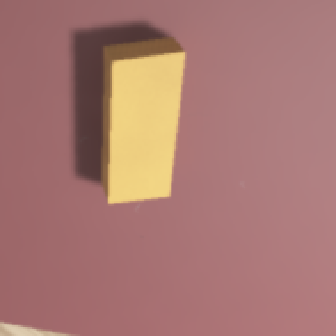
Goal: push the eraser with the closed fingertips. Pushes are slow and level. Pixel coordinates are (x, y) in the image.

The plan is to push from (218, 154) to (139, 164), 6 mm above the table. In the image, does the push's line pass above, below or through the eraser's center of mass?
Below it

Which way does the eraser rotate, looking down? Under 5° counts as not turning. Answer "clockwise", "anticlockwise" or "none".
clockwise
